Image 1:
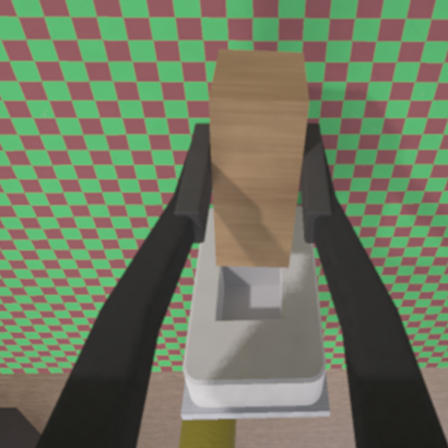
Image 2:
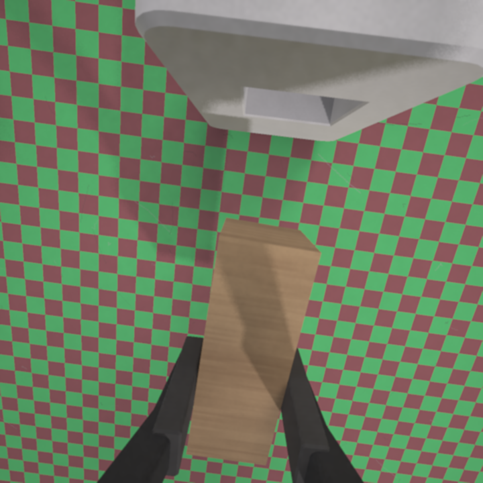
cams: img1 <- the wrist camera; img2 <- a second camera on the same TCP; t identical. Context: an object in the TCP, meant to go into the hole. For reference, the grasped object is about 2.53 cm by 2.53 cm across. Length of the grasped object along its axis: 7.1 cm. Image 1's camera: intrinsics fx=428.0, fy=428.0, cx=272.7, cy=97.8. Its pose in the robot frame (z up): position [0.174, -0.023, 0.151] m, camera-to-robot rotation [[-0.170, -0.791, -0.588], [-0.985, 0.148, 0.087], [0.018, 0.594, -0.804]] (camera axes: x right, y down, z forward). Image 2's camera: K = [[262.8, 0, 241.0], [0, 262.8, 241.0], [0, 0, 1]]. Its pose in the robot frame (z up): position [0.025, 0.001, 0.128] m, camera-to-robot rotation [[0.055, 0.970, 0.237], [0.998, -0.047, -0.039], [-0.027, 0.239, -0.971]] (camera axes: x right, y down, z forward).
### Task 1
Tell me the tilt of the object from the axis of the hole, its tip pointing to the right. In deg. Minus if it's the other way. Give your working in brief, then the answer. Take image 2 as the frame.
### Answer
Tip at (266, 232)
50 mm back along its center line: (238, 373)
If it were straight, that would be at (245, 377)
The difference has a component of 8.0 px to the left
At about 2.97 px/mm, that's 8.0 / 2.97 = 2.7 mm
Its rear end leans asin(2.7 / 50) = 3° that way, so its tip points to the right
=> 3

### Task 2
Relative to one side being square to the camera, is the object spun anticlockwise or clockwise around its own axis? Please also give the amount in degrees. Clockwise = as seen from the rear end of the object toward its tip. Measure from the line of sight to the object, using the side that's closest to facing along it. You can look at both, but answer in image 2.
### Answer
clockwise, 7 deg
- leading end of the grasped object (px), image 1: (253, 236)
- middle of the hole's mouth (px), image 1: (249, 287)
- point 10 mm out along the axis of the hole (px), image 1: (249, 274)
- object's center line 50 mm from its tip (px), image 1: (257, 132)
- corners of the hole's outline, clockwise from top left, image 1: (221, 260), (280, 259), (282, 318), (215, 319)
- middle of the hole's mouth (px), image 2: (294, 110)
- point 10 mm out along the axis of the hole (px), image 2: (288, 151)
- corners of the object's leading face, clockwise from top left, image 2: (226, 217), (300, 230), (321, 252), (219, 235)
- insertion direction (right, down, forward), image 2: [0.12, -0.96, -0.24]
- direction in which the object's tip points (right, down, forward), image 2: [0.17, -0.95, -0.26]
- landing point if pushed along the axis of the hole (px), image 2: (283, 110)
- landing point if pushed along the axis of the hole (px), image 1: (255, 284)
